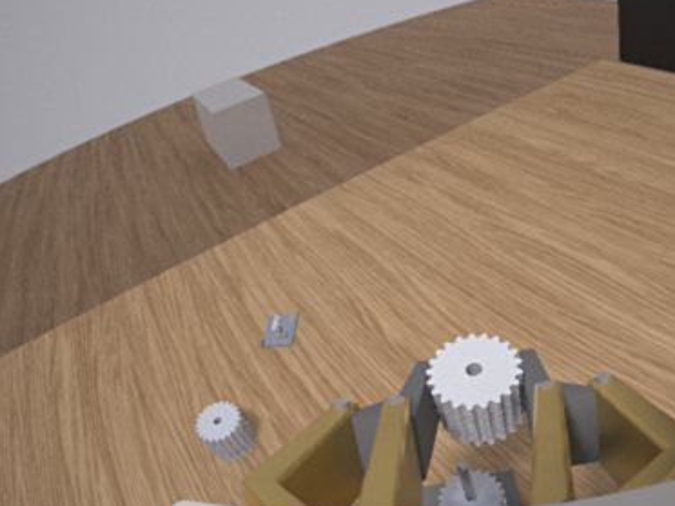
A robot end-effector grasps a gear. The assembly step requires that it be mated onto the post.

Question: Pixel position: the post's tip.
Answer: [461, 464]
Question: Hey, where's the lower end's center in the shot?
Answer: [482, 408]
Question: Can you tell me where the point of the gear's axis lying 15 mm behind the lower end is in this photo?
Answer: [477, 384]
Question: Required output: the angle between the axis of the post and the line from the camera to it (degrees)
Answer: 28
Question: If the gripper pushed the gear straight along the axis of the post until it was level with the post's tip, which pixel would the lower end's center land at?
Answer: [492, 460]
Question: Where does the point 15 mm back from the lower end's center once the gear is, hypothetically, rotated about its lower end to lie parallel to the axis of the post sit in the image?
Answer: [477, 384]
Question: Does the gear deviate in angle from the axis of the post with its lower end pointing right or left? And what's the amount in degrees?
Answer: 1° right
